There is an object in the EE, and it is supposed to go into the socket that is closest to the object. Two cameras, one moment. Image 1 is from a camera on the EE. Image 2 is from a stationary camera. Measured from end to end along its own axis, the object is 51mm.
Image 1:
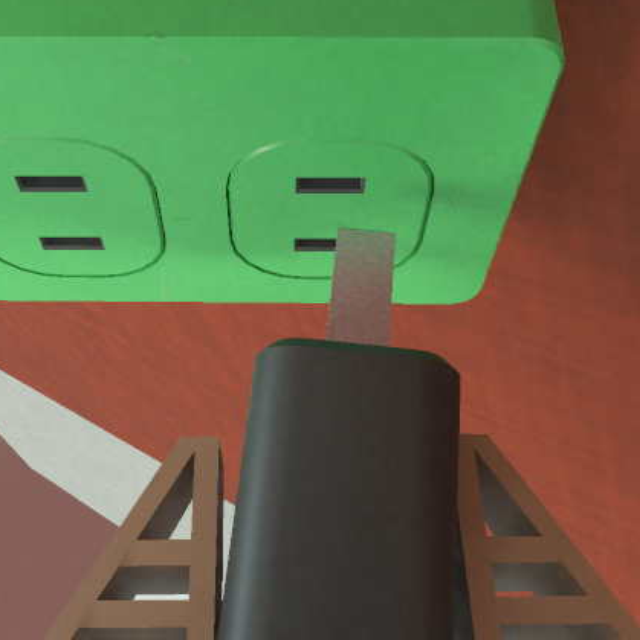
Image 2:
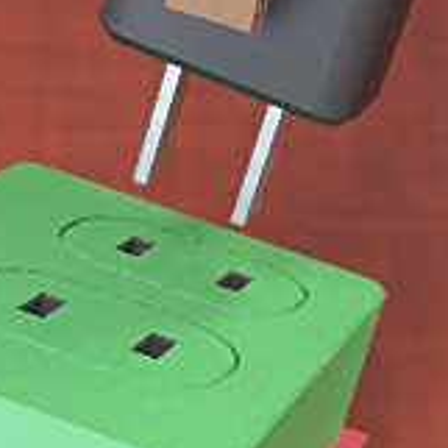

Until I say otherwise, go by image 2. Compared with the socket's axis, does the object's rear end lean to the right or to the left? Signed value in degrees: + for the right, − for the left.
+2.2
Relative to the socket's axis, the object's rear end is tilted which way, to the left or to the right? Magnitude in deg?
2.2° right
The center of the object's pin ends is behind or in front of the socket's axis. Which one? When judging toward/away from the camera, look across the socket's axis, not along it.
Behind
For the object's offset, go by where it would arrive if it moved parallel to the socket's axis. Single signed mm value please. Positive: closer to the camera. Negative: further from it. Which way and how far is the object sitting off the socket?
-4.0
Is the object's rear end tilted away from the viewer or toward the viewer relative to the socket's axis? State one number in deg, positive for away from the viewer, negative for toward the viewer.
-6.6
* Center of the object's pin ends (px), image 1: (362, 258)
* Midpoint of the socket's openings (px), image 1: (327, 216)
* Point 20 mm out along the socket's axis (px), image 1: (331, 368)
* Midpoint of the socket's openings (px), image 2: (184, 263)
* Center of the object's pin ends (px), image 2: (195, 198)
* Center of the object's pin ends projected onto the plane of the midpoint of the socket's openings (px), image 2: (179, 252)
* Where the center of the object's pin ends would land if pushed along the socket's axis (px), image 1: (359, 208)
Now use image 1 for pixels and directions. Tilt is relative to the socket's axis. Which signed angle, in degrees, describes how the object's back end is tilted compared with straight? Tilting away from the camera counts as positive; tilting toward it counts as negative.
+3.1°
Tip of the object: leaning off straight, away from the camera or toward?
Toward
